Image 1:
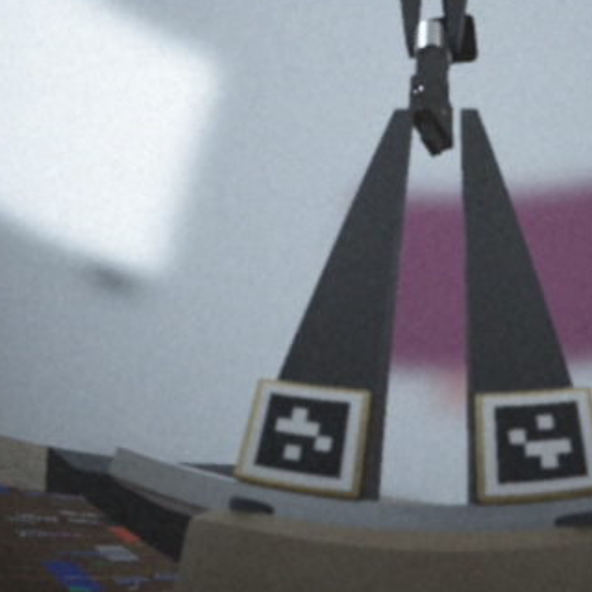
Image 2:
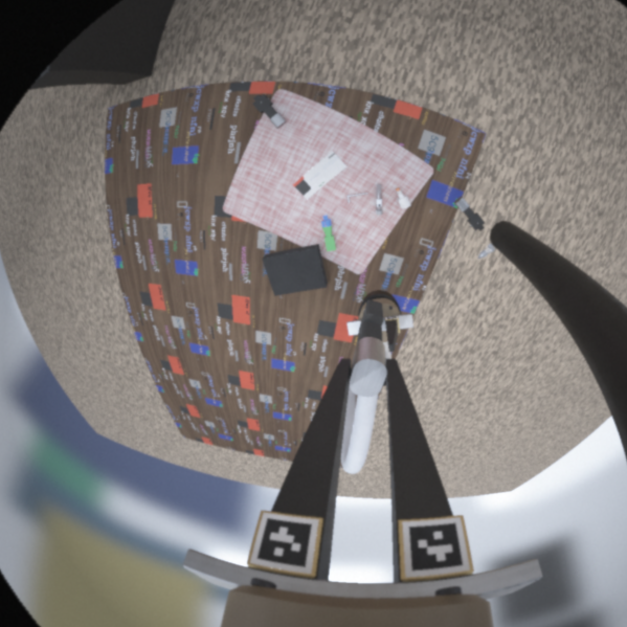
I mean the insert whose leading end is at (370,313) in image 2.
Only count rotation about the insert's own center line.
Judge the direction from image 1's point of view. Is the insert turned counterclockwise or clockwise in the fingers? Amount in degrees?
counterclockwise, 15.9 degrees
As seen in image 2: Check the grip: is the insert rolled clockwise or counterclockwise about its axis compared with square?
clockwise
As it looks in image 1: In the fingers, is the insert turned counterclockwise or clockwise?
counterclockwise
